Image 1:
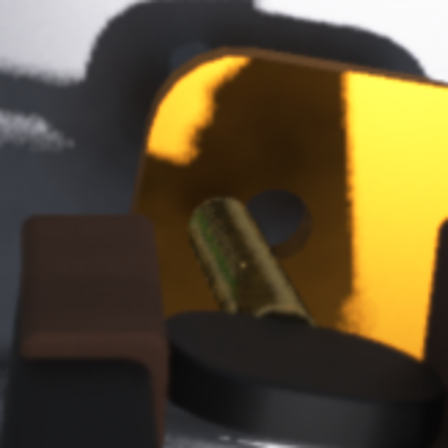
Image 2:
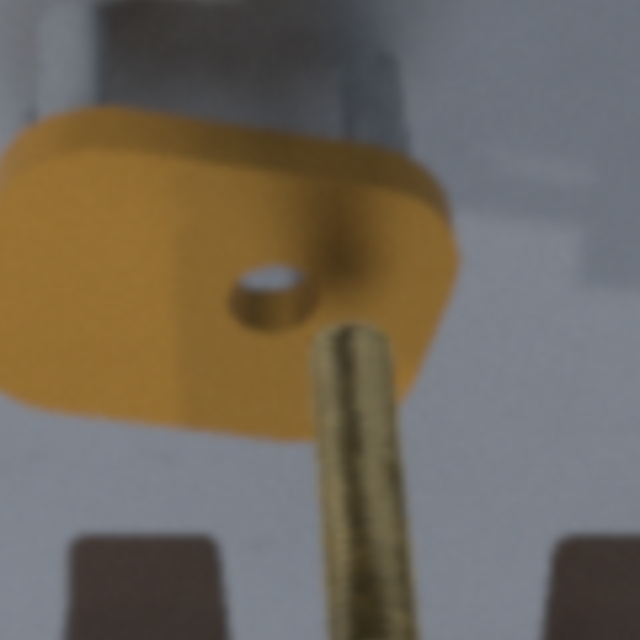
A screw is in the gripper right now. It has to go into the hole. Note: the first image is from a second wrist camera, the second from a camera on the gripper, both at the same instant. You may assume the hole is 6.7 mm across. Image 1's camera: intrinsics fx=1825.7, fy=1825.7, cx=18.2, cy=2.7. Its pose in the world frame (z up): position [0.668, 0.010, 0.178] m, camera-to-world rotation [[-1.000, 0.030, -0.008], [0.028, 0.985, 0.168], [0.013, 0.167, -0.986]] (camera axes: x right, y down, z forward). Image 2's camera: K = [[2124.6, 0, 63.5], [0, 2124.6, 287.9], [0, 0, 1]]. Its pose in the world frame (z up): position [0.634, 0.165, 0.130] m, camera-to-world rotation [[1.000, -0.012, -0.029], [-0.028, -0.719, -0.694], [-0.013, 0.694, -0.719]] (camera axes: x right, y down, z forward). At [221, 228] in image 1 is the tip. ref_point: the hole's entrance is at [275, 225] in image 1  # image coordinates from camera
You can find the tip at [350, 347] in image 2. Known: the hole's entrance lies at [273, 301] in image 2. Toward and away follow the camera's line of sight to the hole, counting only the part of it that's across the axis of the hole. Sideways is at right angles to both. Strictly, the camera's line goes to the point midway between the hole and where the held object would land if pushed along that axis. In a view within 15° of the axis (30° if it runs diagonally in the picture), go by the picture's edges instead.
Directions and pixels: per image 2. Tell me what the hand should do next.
Move the screw 5 mm to the left and 2 mm toward the viewer. Then push it straight in.
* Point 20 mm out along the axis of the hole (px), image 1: [313, 298]
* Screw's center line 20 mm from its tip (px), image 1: [259, 304]
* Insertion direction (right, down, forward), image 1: [-0.01, -0.17, 0.99]
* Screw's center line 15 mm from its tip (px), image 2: [363, 508]
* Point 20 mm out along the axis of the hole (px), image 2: [291, 513]
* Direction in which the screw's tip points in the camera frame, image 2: [0.04, -0.69, 0.72]
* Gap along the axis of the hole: 4 mm
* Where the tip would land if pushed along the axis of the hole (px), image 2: [346, 310]
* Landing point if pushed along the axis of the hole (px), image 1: [216, 216]

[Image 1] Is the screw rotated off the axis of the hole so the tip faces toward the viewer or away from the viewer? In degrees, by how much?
1 degree toward
